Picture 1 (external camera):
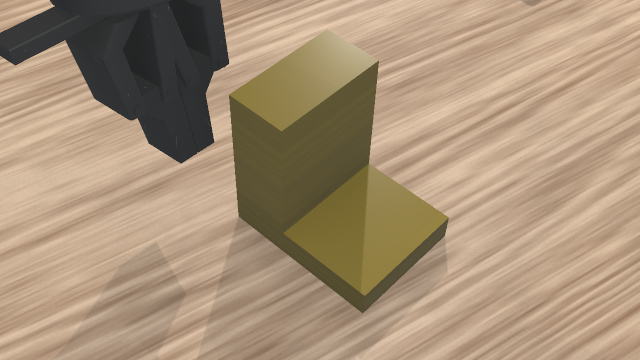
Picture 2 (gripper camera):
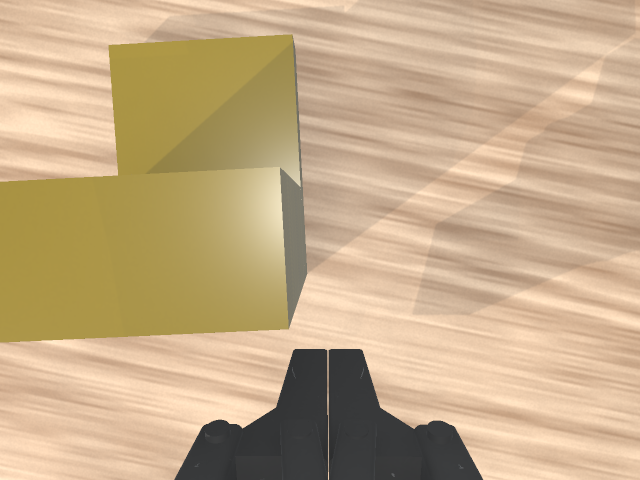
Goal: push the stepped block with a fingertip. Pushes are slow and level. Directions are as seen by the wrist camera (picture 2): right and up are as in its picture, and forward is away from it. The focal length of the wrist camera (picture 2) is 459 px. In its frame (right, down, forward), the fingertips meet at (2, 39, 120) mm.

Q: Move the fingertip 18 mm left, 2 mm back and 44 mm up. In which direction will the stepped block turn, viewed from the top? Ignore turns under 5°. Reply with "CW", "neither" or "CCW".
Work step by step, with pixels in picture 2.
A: The push goes from (328, 389) to (259, 219).
In picture 2, it goes mostly up.
The center of mass is at (194, 211).
The push's line passes right of the center of mass.
Pushing up, right of the center of mass, turns it counterclockwise.
Answer: CCW

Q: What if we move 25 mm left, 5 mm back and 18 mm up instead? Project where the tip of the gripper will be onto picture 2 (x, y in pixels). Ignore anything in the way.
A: (228, 325)

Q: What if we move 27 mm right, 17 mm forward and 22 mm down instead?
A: (416, 445)
